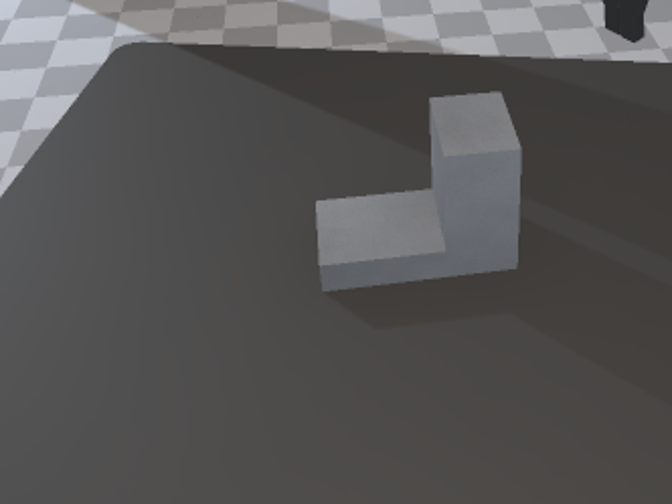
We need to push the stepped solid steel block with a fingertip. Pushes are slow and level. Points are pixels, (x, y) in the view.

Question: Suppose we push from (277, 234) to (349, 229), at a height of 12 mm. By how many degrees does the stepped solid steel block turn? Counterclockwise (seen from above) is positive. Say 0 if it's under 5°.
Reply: 0
